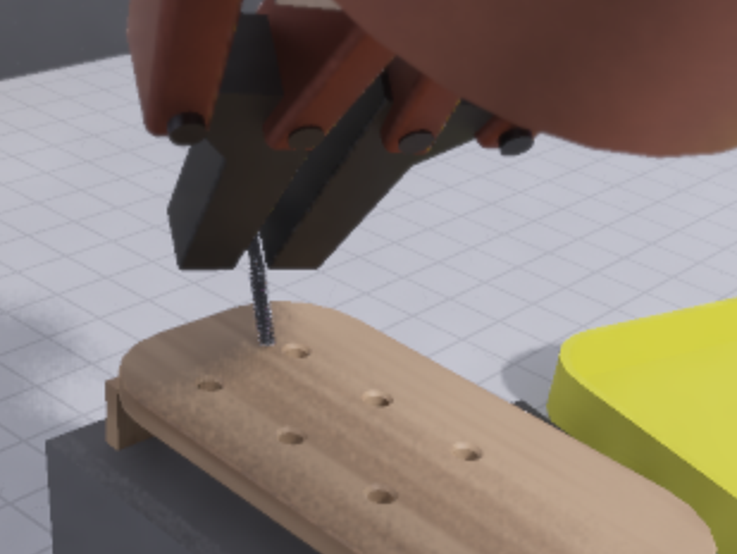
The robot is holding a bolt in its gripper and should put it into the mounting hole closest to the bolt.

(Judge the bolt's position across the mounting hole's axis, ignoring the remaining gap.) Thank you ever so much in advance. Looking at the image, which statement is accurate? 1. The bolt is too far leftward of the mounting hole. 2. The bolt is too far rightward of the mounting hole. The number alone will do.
1

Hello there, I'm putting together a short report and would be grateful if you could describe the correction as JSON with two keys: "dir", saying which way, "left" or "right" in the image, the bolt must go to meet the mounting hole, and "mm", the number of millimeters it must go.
{"dir": "right", "mm": 5}

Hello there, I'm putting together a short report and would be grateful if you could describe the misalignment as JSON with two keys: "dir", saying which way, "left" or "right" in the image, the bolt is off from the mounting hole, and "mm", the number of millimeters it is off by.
{"dir": "left", "mm": 5}

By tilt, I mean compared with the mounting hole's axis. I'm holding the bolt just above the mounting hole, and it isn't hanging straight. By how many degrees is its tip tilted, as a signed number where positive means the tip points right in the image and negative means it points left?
13°

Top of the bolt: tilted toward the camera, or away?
Away

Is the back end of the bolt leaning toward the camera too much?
No

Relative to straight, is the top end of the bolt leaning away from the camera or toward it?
It leans 21 degrees away from the camera.
